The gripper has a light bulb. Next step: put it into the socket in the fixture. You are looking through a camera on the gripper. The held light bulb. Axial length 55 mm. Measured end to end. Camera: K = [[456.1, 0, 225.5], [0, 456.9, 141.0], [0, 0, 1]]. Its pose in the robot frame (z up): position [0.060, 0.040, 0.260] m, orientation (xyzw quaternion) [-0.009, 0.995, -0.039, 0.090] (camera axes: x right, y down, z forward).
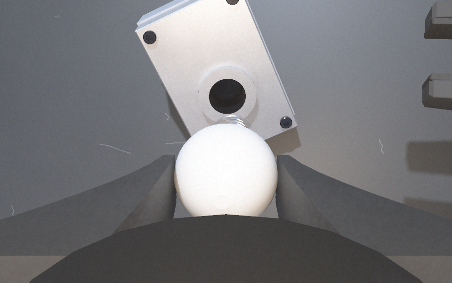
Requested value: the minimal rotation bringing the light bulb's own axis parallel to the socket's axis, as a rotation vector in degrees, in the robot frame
[-1, -6, 3]
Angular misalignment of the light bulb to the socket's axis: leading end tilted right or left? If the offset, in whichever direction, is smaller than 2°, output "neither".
right
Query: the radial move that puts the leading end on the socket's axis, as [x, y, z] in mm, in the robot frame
[0.0, -0.3, 0.2]
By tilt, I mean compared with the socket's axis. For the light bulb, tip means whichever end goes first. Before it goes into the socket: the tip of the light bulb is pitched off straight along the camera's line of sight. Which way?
Away from the lens
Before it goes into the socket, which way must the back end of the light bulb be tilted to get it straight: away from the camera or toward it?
The back end must be tilted 2° away from the camera.
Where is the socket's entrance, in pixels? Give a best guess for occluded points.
(227, 96)
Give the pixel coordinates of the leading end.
(232, 133)
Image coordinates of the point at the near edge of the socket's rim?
(224, 78)
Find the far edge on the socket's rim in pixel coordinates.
(229, 113)
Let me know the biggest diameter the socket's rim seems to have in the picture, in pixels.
37 px
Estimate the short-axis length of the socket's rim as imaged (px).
35 px
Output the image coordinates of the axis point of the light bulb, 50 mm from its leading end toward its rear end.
(223, 193)
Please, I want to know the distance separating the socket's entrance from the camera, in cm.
23.0 cm
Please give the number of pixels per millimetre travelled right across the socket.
2.0
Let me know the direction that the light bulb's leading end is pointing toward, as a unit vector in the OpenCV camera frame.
[0.07, -0.39, 0.92]
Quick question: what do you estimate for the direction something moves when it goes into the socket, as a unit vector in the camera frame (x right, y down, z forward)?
[-0.04, -0.41, 0.91]
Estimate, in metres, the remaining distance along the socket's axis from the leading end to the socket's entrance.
0.0457 m
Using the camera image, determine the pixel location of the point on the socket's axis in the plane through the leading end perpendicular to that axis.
(232, 132)
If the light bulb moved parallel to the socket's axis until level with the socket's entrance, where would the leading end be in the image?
(227, 97)
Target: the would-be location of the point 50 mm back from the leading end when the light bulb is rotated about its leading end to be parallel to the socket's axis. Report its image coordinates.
(241, 196)
